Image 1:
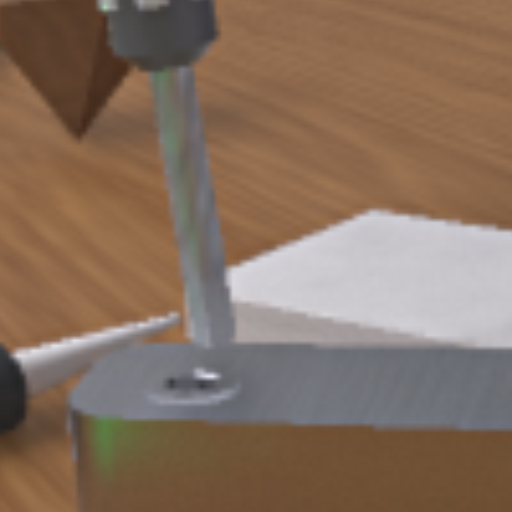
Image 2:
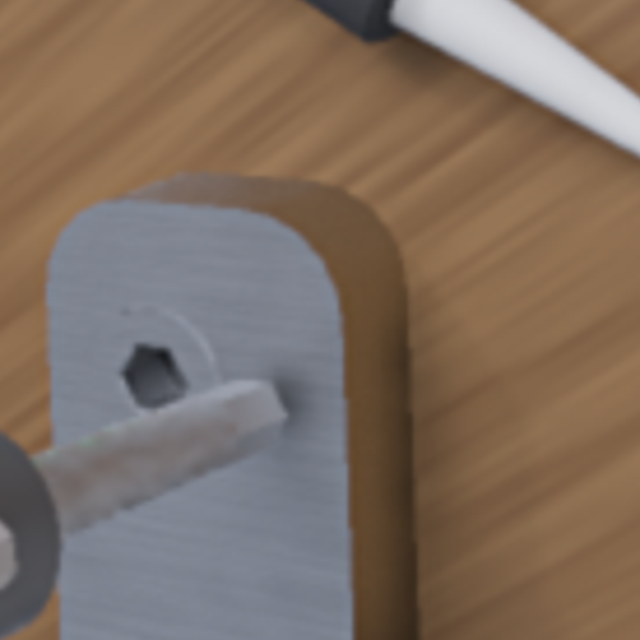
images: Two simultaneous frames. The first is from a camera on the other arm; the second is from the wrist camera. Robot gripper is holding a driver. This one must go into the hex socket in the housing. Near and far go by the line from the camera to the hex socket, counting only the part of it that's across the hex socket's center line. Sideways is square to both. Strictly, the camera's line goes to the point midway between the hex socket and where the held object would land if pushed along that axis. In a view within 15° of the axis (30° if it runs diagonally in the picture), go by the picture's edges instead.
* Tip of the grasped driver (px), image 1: x=216, y=341
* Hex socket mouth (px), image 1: x=191, y=381
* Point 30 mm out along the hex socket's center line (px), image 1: x=173, y=174
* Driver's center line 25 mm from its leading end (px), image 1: x=188, y=176
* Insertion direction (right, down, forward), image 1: [0.09, 0.99, 0.06]
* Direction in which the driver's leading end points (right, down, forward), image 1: [0.17, 0.98, 0.06]
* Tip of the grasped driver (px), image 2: x=257, y=411
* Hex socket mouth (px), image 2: x=152, y=380
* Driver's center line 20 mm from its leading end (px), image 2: x=147, y=456
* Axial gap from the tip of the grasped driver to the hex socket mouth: 1.7 mm
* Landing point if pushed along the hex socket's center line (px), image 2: x=265, y=406
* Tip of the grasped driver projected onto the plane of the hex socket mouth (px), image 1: x=217, y=352
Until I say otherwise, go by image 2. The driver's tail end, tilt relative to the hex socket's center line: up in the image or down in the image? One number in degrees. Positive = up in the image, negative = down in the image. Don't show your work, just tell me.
+5
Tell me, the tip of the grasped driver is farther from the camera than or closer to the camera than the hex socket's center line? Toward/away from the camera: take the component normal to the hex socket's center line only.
Closer
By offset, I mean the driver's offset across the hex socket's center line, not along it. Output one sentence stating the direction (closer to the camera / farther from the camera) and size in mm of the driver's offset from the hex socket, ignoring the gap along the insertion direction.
The driver is 9.7 mm closer to the camera.
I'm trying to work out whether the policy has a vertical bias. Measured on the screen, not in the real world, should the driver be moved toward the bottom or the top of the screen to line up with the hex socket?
Top
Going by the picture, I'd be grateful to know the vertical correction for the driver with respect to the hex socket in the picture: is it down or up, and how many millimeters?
Up, 7.3 mm
